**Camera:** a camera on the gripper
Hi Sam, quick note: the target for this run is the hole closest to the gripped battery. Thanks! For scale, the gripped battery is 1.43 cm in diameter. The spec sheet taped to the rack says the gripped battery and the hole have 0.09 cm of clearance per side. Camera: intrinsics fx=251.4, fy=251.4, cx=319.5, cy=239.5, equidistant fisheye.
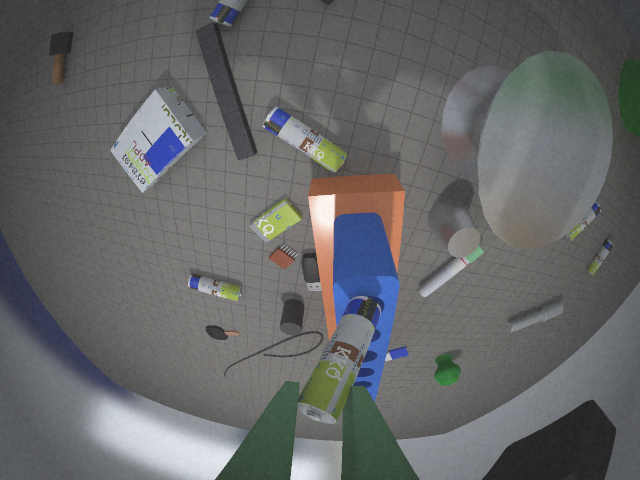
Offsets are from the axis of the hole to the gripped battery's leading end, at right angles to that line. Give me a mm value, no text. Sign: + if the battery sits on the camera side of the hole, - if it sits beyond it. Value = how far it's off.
7
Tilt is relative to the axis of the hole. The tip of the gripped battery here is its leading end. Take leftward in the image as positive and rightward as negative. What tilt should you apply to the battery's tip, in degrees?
21°
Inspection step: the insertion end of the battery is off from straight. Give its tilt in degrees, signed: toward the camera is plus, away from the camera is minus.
-7°
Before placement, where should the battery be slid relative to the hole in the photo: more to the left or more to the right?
It should be slid more to the right.
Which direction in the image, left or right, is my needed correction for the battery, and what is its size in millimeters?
Right, 1 mm
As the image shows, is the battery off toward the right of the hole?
No
